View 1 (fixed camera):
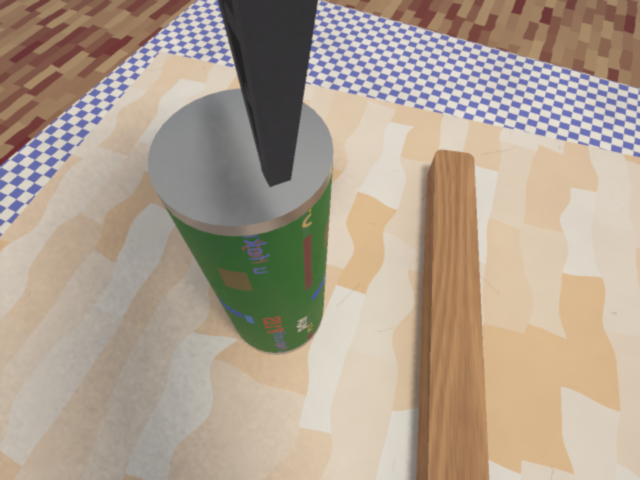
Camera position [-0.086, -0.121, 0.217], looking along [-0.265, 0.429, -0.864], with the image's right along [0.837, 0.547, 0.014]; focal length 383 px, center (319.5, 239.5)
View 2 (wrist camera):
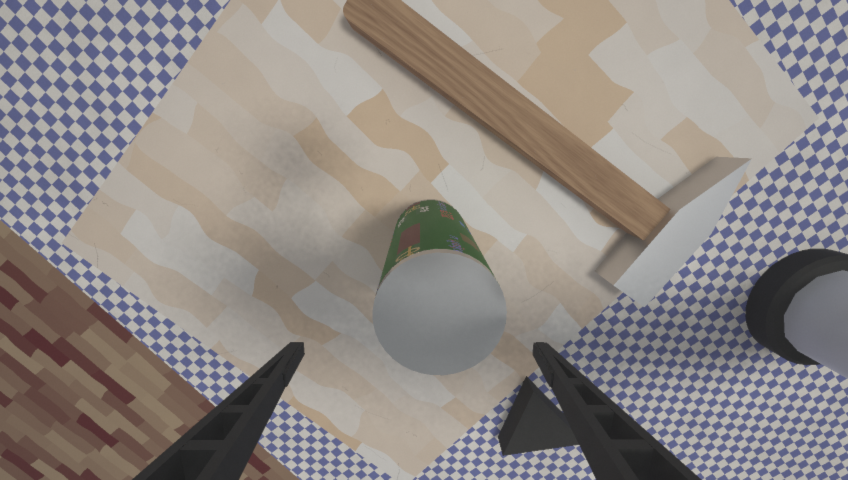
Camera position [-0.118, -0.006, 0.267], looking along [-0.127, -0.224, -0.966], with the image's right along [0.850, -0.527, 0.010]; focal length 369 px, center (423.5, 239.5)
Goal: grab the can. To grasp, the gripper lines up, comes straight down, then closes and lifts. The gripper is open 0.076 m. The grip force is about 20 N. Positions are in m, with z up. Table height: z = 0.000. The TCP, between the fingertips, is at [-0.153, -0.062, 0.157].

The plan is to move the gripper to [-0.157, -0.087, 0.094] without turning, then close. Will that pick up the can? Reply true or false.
false

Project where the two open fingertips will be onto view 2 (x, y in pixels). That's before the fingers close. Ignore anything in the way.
[365, 322] and [513, 322]

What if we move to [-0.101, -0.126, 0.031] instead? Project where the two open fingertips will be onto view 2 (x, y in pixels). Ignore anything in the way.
[478, 282] and [588, 282]

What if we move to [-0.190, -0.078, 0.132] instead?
[273, 385] and [454, 385]

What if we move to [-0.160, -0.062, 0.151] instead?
[294, 347] and [510, 347]

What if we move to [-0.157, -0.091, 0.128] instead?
[358, 365] and [535, 365]

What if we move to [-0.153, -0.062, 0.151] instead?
[309, 339] and [527, 339]
